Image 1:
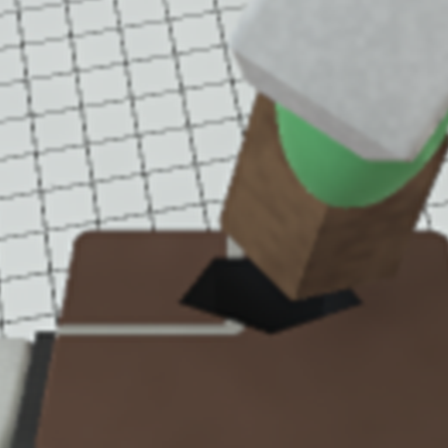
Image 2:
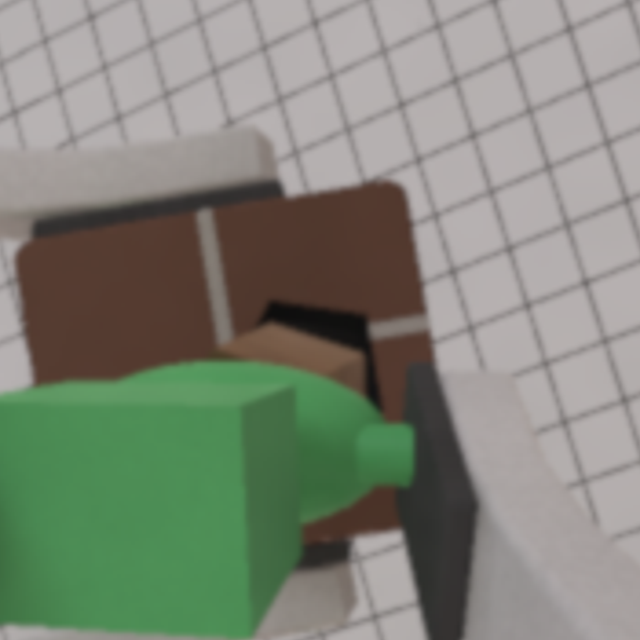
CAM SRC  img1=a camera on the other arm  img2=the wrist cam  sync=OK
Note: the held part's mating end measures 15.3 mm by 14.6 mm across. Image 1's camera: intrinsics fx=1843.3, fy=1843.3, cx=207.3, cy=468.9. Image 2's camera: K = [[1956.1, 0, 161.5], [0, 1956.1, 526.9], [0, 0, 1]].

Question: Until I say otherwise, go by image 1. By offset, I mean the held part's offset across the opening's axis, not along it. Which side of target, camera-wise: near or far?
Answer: Near.
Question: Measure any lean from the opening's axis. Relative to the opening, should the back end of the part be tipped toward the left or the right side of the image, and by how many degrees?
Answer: Toward the left side, 13 degrees
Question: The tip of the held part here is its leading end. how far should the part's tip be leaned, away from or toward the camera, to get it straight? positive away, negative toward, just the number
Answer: -23°
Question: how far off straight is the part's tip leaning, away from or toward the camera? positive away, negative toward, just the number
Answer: +23°
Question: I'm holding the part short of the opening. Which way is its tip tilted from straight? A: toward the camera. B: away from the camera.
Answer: B
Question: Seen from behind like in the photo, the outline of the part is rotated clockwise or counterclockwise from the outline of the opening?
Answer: clockwise
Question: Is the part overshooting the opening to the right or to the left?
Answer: right
